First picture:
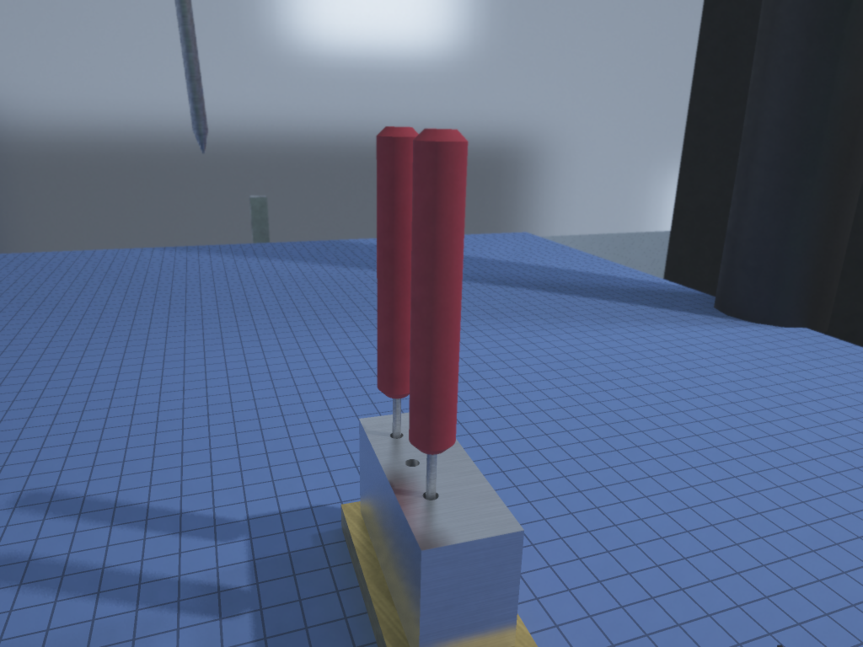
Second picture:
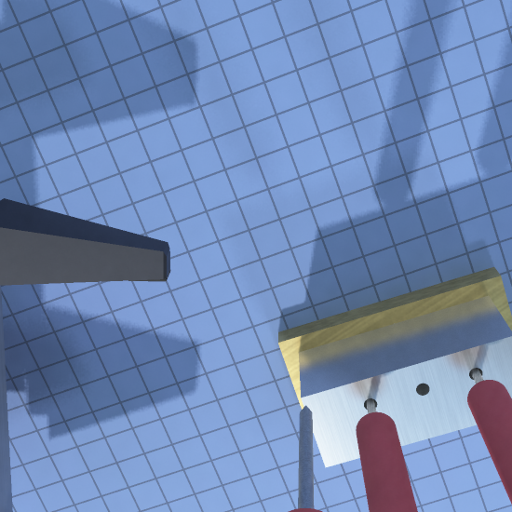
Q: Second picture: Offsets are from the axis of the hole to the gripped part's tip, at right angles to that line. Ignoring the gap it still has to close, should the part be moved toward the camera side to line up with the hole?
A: No
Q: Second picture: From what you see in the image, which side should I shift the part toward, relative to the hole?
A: The right
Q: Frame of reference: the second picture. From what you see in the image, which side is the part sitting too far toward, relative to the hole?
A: The left
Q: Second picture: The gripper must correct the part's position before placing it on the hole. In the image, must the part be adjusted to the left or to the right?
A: To the right
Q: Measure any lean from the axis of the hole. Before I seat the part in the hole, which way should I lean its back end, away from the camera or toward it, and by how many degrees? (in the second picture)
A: Away from the camera, by 3 degrees.
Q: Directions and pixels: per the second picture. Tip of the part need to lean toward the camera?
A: Yes
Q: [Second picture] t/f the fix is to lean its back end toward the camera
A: false
